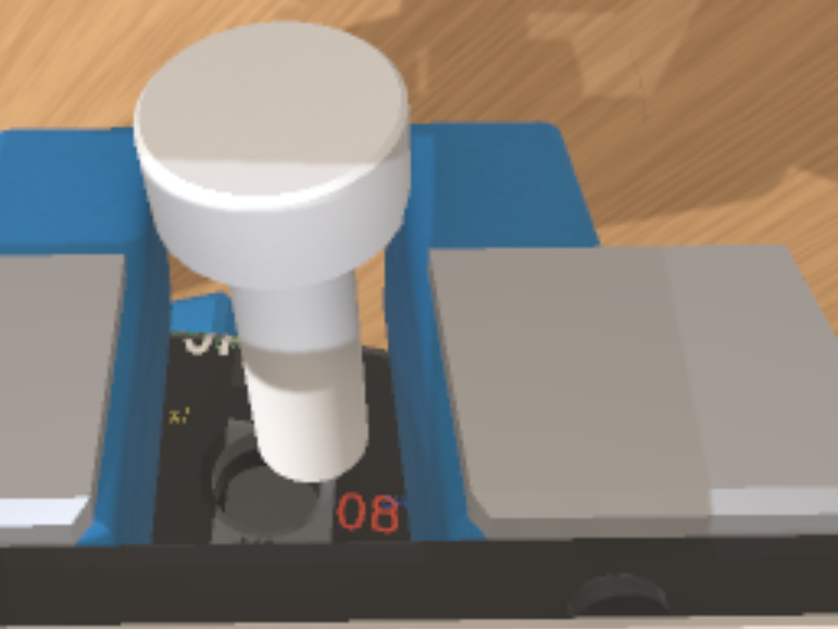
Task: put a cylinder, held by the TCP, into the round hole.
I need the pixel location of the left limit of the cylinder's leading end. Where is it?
[257, 437]

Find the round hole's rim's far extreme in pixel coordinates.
[267, 425]

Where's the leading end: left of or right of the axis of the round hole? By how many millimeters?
right, 4.4 mm

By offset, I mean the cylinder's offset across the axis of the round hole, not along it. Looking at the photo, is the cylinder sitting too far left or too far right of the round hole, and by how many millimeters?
Too far right, 4.4 mm

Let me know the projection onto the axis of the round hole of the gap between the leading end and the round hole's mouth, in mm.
5.9 mm

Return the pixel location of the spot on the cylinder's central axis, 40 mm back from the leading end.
[270, 115]

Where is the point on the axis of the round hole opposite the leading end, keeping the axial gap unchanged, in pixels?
[265, 444]

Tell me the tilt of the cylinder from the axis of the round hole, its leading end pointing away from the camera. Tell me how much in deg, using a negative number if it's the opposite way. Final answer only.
-5.6

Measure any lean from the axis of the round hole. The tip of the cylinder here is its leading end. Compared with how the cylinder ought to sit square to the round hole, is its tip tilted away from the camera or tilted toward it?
Toward it

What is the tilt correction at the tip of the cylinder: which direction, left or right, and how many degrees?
Left, 4.9°

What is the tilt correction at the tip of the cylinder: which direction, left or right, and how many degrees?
Left, 4.9°

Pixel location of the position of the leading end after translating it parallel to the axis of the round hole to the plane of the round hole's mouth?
[311, 464]

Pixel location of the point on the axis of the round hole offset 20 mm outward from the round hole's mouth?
[263, 363]

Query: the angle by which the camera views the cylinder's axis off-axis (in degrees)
34.8°

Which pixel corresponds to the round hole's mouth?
[266, 474]

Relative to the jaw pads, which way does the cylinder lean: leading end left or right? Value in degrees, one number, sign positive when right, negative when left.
4.8
